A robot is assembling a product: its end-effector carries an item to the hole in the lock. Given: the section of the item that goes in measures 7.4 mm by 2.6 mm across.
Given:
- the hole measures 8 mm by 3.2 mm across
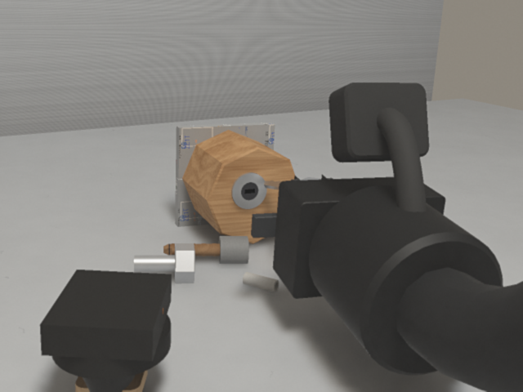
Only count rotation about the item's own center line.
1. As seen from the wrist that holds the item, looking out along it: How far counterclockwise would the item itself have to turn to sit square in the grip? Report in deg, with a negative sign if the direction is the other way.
-30
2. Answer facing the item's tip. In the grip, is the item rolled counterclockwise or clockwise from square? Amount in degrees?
clockwise, 30°
